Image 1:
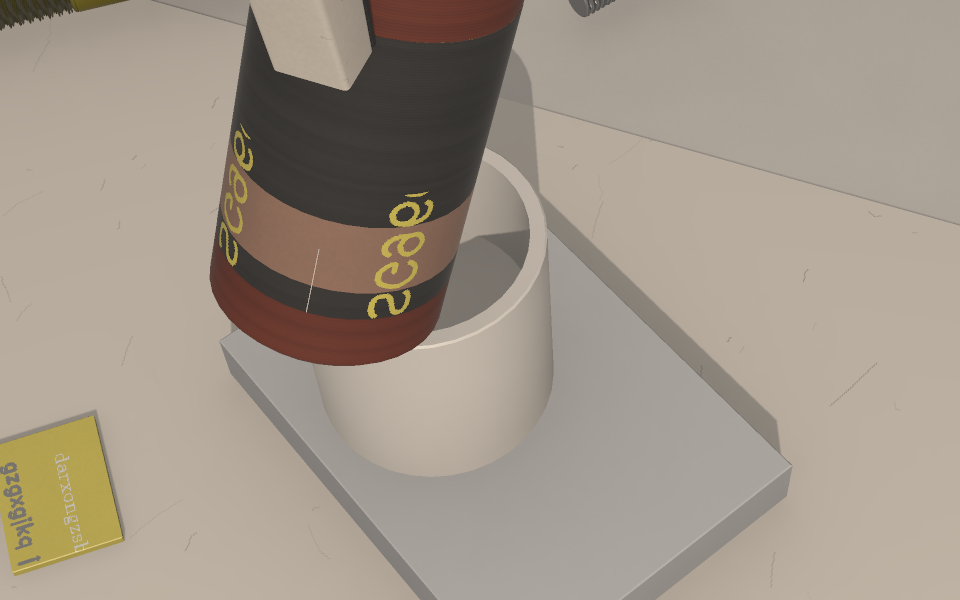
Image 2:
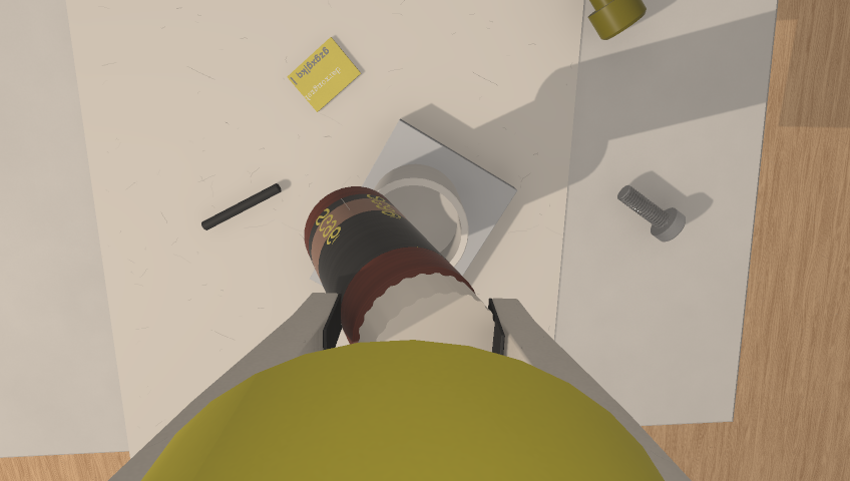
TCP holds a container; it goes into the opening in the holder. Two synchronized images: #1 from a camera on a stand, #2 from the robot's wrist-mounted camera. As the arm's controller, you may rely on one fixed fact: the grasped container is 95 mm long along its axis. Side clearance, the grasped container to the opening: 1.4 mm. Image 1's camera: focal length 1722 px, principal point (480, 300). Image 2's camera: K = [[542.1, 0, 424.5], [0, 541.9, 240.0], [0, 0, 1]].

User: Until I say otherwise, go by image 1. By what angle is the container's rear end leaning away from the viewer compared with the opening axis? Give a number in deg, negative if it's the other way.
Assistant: +14
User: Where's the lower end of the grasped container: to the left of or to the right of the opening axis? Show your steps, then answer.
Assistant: Leading end at (325, 293), opening at (415, 235)
Gap along the axis ≈ 15.6 mm
Pushed straight in, it lands at (336, 340)
Its miss has a component of 97.4 px to the left
Scale that way ≈ 5.35 px/mm
Offset = 97.4 / 5.35 = 18.2 mm
So: Left
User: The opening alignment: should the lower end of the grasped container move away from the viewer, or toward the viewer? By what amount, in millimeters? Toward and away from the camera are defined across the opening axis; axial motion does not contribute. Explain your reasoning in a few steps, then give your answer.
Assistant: Image 1: leading end at (325, 293), opening at (415, 235)
Image 2: leading end at (351, 230), opening at (413, 232)
Let g be the gap along the axis, d the offset away from image 1's camera, and s the offset to the right in image 1
s ≈ -18.2 mm
In image 1 it looks -7.6 mm out along the axis: 0.58 g + 0.81 d + 0.04 s = -7.6
In image 2 it looks 0.8 mm out along the axis: 0.25 g - 0.57 d + 0.79 s = 0.8
Solving: g = 15.7 mm, d = -19.7 mm
So: Away, 19.7 mm
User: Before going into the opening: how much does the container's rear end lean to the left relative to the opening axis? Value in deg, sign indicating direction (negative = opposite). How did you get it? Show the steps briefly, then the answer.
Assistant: Leading end at (325, 293)
50 mm back along its center line: (374, 55)
If it were straight, that would be at (281, 112)
The difference has a component of 102.9 px to the right
At about 6.46 px/mm, that's 102.9 / 6.46 = 15.9 mm
Its rear end leans asin(15.9 / 50) = 19° that way, so its leading end points to the left
So: -19
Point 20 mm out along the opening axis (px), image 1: (405, 172)
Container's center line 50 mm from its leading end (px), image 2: (387, 283)
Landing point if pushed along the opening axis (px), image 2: (355, 222)
